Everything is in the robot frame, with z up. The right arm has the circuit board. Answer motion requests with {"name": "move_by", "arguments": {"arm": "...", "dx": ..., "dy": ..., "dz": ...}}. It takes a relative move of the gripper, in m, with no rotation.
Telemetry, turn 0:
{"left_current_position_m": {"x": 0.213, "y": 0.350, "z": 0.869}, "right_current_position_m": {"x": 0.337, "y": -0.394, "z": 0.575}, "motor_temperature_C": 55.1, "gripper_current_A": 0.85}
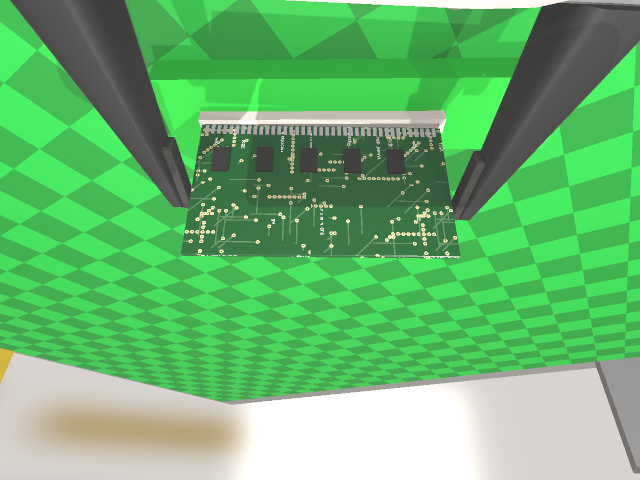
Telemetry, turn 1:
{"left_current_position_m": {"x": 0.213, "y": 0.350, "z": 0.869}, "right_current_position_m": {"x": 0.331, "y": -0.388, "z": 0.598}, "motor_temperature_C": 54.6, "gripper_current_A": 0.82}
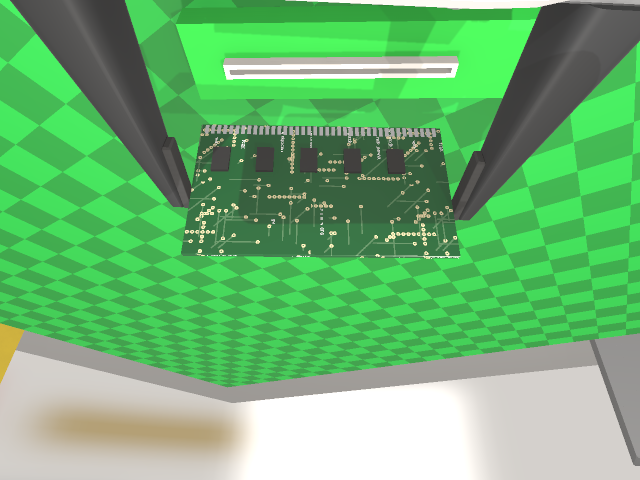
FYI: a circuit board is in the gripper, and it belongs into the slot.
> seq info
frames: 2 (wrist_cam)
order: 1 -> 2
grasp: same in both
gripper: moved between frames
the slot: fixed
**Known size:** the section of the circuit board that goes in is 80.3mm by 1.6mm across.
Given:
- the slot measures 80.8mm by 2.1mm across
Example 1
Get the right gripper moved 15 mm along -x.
{"name": "move_by", "arguments": {"arm": "right", "dx": -0.015, "dy": 0.000, "dz": 0.000}}
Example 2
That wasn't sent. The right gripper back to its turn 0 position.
{"name": "move_by", "arguments": {"arm": "right", "dx": 0.006, "dy": -0.006, "dz": -0.023}}
